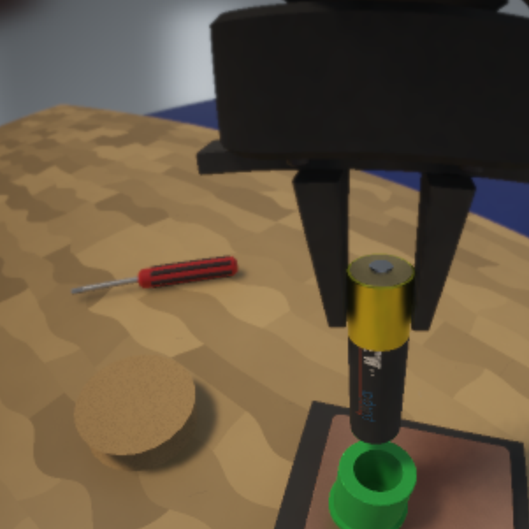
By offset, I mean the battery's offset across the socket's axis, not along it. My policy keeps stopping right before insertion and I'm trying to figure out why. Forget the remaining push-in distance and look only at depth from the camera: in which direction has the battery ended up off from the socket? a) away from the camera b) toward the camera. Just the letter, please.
a
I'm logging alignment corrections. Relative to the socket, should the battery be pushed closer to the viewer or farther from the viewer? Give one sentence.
It should be pushed closer to the viewer.
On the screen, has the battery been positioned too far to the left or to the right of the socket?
It has been positioned too far to the left.
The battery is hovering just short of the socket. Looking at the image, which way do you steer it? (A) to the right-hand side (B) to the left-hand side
A
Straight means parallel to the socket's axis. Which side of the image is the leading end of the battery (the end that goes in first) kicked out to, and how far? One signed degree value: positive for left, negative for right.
-7°
